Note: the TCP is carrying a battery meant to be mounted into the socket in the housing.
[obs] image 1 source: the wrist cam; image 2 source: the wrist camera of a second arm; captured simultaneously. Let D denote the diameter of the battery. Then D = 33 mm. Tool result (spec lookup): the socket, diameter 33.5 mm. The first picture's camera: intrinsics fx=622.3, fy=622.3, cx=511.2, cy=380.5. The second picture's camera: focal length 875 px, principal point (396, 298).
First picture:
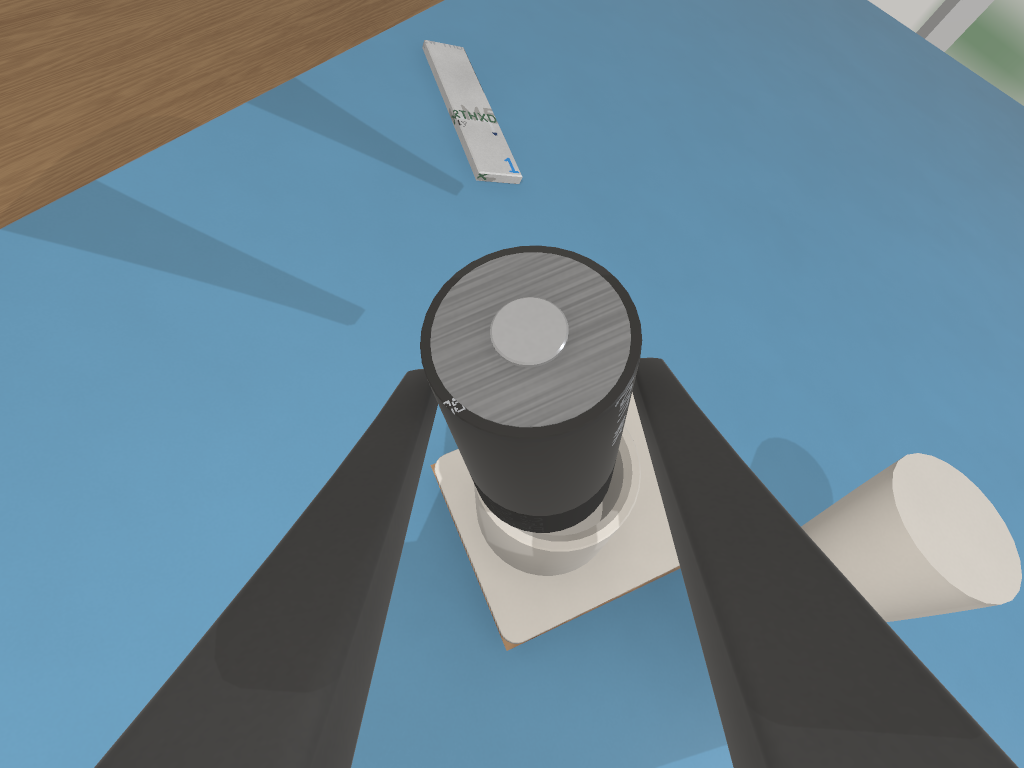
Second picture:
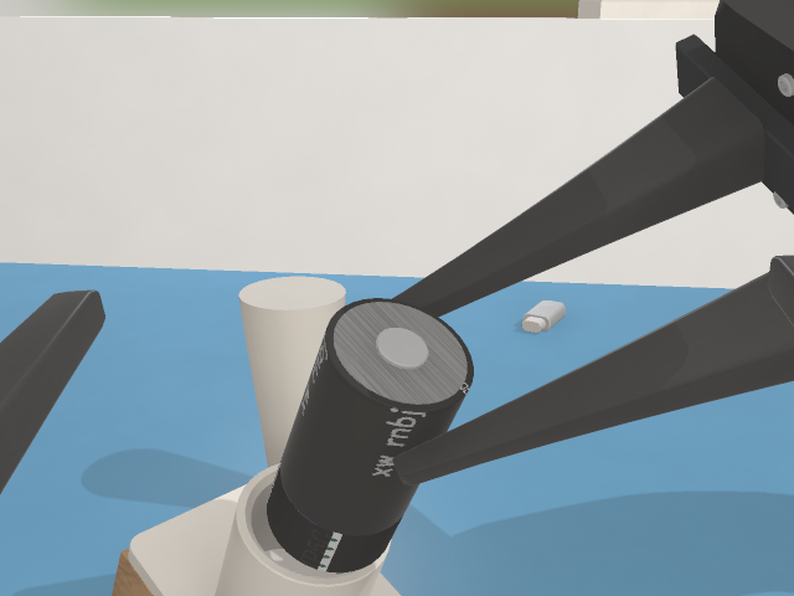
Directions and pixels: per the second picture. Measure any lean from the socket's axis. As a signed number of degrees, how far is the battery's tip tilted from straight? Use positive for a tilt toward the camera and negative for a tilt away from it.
-5.3°
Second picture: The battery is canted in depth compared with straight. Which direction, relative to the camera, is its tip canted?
Away from the camera
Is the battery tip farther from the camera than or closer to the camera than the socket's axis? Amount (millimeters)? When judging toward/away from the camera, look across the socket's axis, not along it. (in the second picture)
closer, 3.0 mm
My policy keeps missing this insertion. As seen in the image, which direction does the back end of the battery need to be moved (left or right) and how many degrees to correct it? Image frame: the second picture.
Left, 2.8 degrees
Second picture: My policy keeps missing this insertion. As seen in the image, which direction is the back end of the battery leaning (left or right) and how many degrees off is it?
Right, 2.8 degrees
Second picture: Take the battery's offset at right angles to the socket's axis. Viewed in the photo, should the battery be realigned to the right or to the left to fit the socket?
Left
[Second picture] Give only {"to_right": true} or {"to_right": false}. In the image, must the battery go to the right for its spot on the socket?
{"to_right": false}
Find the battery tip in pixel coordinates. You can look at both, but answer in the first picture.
(542, 463)
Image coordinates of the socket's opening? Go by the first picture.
(557, 465)
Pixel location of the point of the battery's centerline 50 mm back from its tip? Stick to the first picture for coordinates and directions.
(532, 367)
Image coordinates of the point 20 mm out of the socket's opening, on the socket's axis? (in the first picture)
(566, 437)
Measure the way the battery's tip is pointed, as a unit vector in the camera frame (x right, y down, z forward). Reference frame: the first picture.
[0.07, 0.43, 0.90]
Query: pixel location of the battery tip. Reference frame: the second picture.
(330, 515)
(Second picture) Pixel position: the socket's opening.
(315, 518)
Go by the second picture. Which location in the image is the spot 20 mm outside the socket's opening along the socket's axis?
(333, 465)
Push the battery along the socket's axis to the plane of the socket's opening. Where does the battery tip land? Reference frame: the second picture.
(325, 530)
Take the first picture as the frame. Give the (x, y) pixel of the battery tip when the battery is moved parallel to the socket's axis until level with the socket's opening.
(540, 470)
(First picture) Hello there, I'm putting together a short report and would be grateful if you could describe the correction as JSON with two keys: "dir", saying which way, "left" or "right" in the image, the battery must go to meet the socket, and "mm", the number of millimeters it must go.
{"dir": "right", "mm": 3.6}
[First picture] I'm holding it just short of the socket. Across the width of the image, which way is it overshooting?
To the left.
